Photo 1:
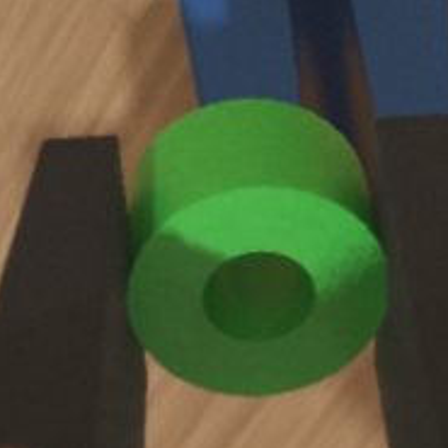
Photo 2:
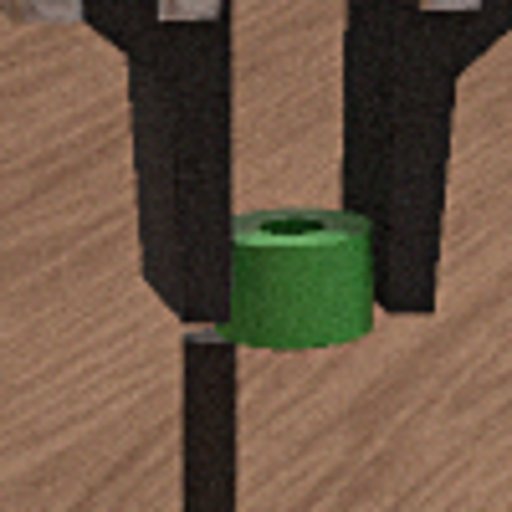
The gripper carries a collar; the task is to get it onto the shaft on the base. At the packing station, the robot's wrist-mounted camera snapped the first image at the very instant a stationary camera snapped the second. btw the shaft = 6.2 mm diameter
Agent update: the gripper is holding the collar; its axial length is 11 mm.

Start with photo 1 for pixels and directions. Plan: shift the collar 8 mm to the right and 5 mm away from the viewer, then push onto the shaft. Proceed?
Not yet. Swing the collar's tail end 2.1° to the left, pivoting on its leading end. Then make that move, and guide it straight on.
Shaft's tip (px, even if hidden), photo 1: x=358, y=238
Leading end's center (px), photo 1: x=246, y=201
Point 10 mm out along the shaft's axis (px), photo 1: x=372, y=321
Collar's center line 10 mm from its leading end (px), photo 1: x=257, y=285
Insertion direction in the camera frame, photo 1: [-0.02, -0.60, 0.80]
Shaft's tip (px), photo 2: x=210, y=335
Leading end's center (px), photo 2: x=294, y=329
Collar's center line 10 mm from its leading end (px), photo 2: x=292, y=239
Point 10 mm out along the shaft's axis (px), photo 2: x=211, y=245
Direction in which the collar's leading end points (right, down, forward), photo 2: [0.03, 0.93, 0.35]
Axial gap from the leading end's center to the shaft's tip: 1 mm
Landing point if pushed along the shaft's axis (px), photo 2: x=293, y=343
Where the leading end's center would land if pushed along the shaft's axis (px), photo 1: x=246, y=190

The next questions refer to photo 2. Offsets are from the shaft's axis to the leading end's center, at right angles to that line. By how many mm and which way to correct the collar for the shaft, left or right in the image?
9 mm left

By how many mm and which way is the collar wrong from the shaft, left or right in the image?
9 mm right
